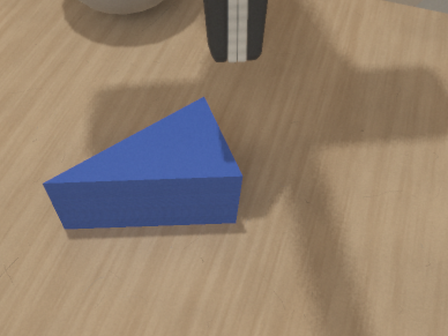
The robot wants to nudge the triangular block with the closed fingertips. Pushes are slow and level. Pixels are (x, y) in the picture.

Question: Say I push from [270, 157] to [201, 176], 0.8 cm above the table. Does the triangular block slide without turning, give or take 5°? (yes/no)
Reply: yes
